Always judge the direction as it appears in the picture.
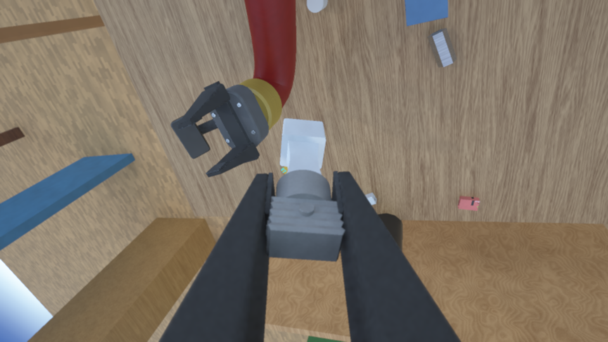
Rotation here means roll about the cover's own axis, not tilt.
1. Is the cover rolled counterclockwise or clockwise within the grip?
clockwise
